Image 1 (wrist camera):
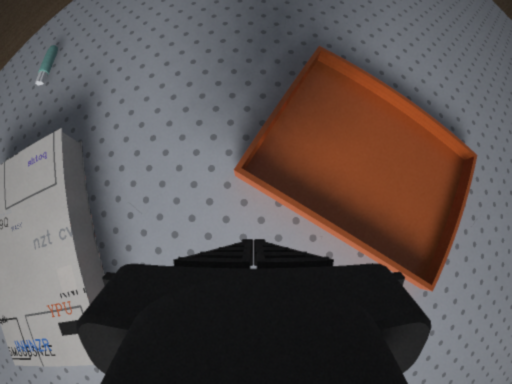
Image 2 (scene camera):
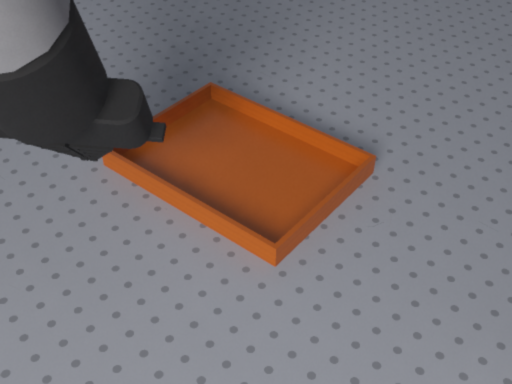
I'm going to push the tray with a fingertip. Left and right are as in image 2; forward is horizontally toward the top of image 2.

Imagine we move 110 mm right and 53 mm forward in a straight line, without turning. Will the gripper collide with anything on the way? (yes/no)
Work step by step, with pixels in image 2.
Path of the gripper's tip: (90, 156) to (238, 117)
Height above the table: 52 mm to 52 mm
Nothing is in the way.
Answer: no
